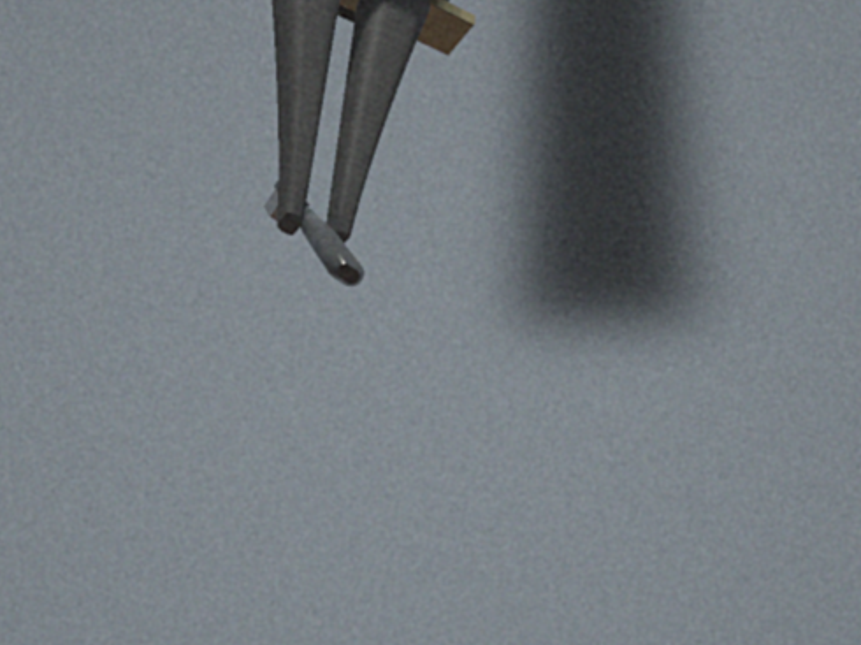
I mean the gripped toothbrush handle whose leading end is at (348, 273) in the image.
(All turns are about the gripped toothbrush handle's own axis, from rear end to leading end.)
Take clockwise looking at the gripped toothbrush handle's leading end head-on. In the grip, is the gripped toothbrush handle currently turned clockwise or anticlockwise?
clockwise
